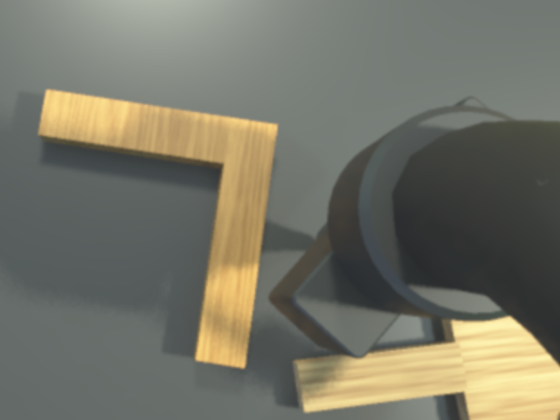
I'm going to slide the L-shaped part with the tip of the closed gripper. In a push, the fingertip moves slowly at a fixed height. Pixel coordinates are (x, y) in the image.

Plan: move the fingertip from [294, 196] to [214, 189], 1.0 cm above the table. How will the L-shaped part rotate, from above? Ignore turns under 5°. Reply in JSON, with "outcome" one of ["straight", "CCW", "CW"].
{"outcome": "straight"}

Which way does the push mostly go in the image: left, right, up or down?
left
